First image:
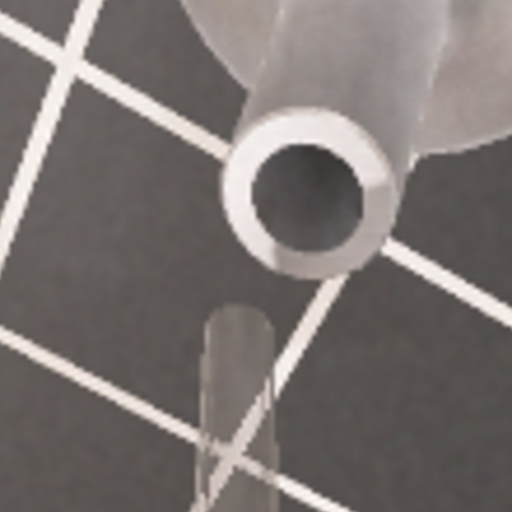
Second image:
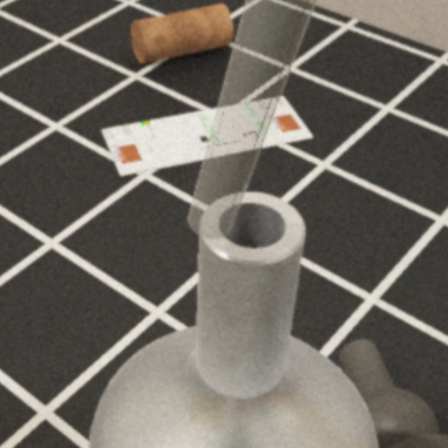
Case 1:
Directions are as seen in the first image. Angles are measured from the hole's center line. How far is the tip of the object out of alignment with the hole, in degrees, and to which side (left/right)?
10 degrees, left
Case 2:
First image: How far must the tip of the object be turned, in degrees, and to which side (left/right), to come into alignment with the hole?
10 degrees, right
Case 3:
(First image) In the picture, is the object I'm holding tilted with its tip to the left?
Yes
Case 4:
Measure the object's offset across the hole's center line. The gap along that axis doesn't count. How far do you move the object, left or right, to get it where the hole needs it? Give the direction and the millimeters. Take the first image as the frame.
2.0 mm right
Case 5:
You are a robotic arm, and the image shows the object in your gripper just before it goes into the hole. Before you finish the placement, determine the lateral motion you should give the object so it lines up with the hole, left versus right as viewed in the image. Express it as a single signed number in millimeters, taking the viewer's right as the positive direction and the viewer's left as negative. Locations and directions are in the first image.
+2.0 mm
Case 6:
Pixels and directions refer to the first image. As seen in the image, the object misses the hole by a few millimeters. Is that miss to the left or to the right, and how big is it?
To the left, 2.0 mm
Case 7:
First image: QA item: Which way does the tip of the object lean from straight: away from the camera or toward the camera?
The tip leans 5° away from the camera.
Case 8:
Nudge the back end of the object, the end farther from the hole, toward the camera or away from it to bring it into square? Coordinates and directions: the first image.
Away from it
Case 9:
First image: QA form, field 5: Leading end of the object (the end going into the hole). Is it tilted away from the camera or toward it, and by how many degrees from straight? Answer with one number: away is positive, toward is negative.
5°
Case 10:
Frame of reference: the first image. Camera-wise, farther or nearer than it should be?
Farther
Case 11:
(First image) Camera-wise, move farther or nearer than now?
Nearer
